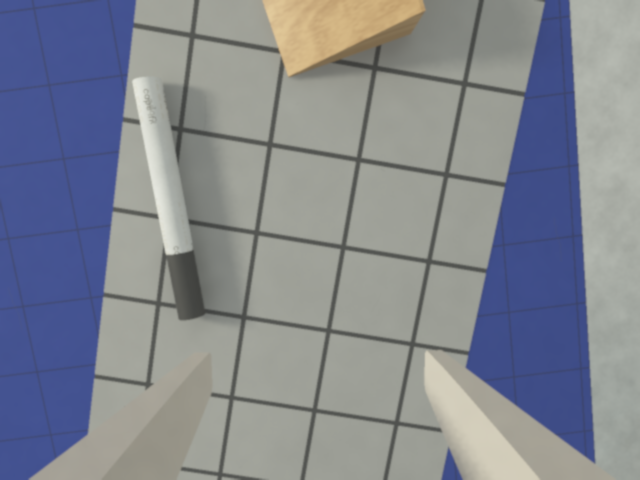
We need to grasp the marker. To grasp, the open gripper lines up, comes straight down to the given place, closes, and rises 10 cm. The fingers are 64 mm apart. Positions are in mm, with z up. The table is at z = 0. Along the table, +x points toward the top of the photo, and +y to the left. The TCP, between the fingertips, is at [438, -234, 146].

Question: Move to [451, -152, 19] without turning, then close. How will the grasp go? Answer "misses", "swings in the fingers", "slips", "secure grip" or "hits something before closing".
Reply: misses
